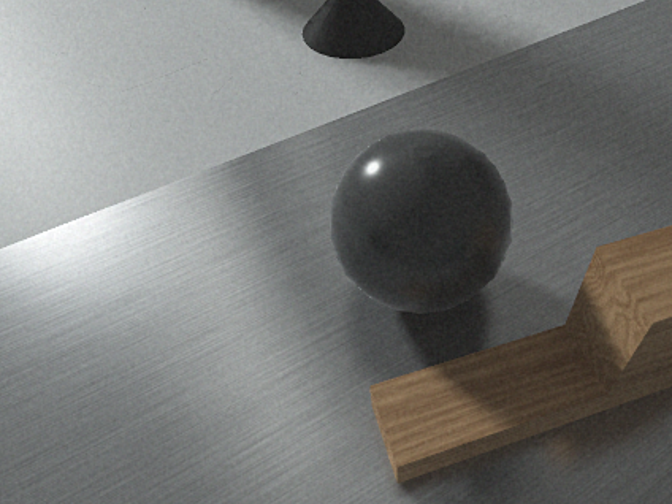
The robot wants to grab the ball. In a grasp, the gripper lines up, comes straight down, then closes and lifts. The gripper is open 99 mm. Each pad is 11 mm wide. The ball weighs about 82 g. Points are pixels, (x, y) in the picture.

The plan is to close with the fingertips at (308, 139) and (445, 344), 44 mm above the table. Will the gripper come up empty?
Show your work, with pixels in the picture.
Way in: clear.
The fingers overlap it by 15 mm from their tips.
They meet a corner or a slope.
That's too steep for friction to hold.
Answer: Yes
